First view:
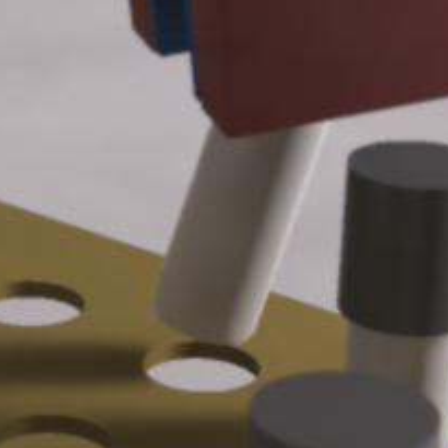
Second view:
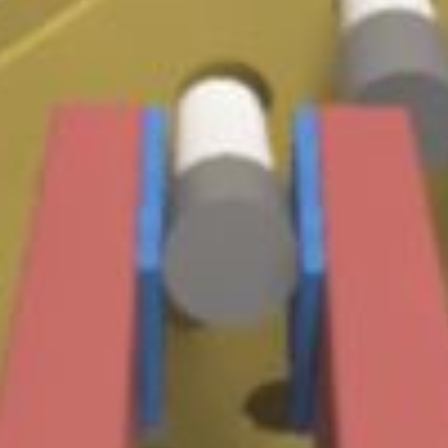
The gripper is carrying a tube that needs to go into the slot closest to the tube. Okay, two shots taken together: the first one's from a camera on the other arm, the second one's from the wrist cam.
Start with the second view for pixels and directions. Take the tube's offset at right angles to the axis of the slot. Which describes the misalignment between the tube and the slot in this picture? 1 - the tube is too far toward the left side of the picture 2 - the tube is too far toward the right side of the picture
1
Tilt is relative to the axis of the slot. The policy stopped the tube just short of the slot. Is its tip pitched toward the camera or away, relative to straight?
Its tip is pitched away from the camera.
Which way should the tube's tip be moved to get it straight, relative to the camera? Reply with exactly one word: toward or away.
toward
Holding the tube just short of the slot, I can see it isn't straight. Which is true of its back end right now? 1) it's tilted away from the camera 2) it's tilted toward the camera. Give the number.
2
